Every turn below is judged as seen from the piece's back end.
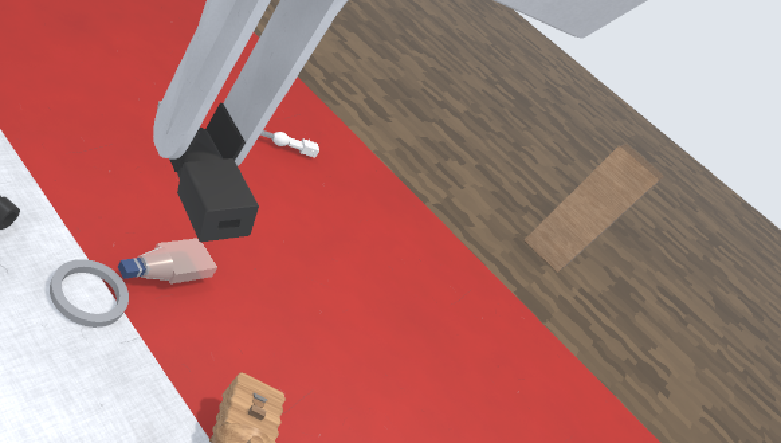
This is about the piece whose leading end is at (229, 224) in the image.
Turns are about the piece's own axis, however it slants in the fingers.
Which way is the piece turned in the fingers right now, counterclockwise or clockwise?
clockwise
